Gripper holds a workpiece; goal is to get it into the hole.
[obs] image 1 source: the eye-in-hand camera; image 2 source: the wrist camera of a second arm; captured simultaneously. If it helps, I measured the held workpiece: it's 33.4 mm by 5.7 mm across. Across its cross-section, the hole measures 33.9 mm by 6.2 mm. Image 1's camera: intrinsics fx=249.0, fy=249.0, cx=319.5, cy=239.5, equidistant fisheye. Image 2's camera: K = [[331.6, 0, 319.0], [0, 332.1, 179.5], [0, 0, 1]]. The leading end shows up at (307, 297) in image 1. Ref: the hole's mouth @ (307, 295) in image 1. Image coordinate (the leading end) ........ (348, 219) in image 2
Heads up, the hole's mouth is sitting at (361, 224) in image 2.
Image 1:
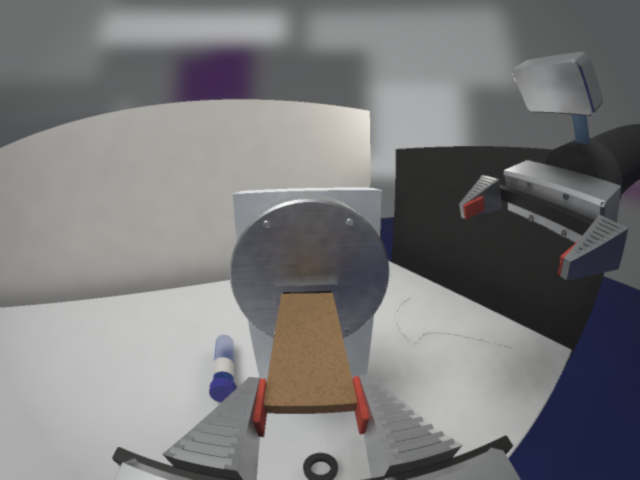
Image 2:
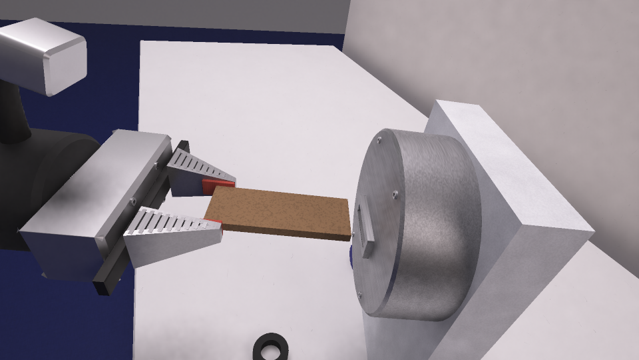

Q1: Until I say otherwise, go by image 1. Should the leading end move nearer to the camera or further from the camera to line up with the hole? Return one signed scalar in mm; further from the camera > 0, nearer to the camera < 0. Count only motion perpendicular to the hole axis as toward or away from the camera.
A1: 3.8

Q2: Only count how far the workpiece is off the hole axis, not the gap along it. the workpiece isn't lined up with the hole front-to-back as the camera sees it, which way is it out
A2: forward, toward the camera

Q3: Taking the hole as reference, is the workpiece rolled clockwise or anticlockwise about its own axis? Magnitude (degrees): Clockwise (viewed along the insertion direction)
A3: 1° clockwise

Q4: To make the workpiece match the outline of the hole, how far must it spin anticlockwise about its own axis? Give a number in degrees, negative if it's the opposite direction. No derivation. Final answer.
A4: 1
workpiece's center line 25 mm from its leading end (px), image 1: (307, 318)
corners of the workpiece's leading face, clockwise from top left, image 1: (281, 293), (332, 292), (332, 300), (281, 301)
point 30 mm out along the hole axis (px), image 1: (307, 319)
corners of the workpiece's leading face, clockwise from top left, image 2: (347, 198), (351, 235), (349, 241), (346, 205)
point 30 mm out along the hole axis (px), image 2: (315, 220)
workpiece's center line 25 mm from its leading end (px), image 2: (310, 215)
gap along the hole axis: 8.9 mm
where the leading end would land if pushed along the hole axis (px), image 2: (362, 220)
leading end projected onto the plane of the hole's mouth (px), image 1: (307, 291)
